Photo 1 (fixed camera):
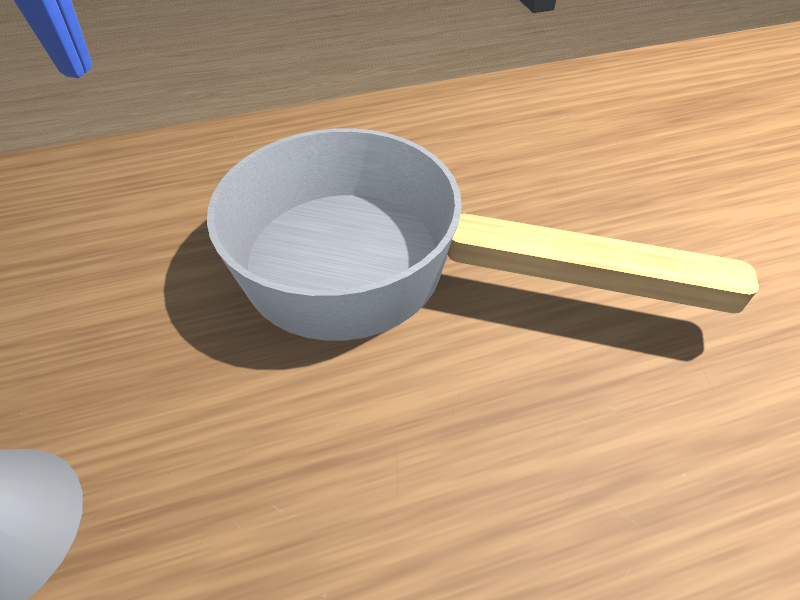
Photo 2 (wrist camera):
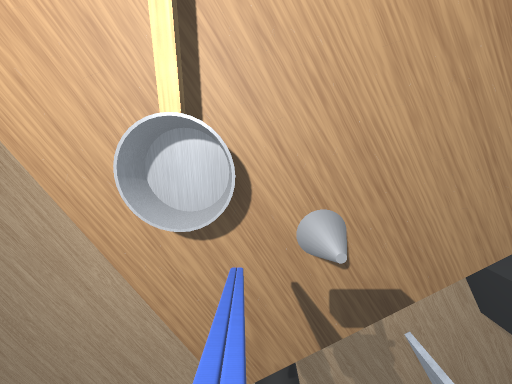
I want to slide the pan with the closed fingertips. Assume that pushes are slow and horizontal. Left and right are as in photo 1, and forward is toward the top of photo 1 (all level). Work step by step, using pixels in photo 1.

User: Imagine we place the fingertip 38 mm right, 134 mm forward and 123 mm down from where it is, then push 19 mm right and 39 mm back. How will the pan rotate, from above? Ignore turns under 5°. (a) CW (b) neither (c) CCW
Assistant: Center of mass: [360, 243]
Path: [305, 150] to [329, 189]
Looking along the push, its line passes 1 mm right of the center of mass.
That leaves almost no lever to turn it.
Answer: b
